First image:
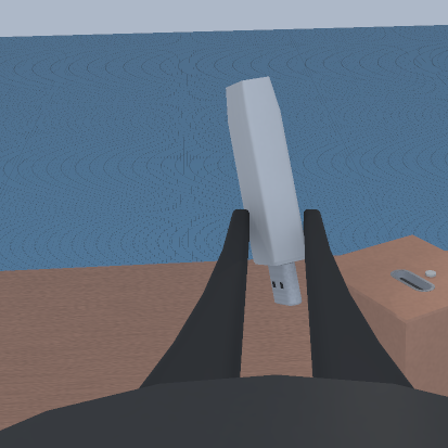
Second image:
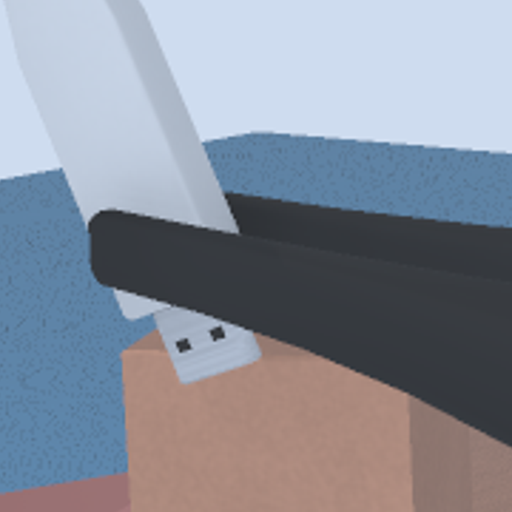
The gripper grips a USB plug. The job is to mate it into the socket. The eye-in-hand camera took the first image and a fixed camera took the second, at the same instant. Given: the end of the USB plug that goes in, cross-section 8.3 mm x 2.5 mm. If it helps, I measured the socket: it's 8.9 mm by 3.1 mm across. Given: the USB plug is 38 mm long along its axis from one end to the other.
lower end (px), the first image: (288, 303)
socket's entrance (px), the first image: (412, 280)
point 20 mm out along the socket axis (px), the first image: (414, 175)
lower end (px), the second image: (222, 371)
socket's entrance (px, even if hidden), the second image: (317, 329)
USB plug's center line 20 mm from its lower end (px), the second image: (132, 158)
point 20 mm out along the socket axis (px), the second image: (306, 126)
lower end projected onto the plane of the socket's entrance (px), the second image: (223, 396)
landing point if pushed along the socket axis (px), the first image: (288, 315)
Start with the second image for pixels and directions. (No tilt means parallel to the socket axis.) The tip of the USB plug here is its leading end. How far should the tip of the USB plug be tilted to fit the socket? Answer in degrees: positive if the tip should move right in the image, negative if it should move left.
-20°
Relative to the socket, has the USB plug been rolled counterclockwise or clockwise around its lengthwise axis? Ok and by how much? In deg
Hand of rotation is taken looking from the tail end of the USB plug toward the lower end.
clockwise, 10 deg
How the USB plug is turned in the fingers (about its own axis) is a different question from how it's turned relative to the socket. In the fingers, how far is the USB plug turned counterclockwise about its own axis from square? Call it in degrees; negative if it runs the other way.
21
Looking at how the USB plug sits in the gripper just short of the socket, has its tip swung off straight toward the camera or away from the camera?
Its tip has swung 8° toward the camera.
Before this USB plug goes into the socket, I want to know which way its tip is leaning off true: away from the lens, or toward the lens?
Toward the lens
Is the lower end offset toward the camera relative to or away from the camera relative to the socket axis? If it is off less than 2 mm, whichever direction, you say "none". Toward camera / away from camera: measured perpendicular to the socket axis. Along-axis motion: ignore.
toward
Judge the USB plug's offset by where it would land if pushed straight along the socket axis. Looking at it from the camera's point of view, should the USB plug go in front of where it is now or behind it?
behind
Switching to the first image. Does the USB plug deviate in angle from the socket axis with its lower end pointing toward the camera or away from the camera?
toward
